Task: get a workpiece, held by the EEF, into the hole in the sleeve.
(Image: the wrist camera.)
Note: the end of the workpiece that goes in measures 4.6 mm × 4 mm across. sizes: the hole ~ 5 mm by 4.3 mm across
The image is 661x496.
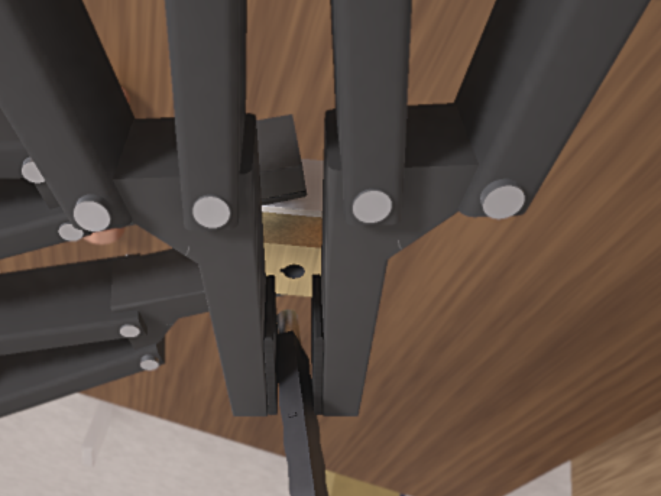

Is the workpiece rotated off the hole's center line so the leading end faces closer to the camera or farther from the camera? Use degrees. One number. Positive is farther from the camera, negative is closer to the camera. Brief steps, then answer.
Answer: If it were straight, the workpiece would be seen about 52° from end-on
It's seen about 53° from end-on
Its back end leans 53 - 52 = 1° farther from the camera, so its leading end points closer to the camera
So: -1
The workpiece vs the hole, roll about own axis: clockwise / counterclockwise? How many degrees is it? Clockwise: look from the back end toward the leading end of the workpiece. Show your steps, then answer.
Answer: Across its leading end, its midline runs from [275, 318] to [298, 312]
Matched to the hole, that would run from [274, 315] to [299, 315]
So it's rolled about 27° counterclockwise
So: 27 degrees counterclockwise
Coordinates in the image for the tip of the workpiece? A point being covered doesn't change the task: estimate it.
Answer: [287, 315]
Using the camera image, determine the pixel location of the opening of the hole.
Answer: [293, 271]
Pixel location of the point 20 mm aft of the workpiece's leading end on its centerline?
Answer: [299, 408]
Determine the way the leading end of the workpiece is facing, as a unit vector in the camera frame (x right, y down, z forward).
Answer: [-0.05, -0.81, 0.58]
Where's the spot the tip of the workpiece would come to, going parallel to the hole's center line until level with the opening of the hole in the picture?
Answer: [287, 271]
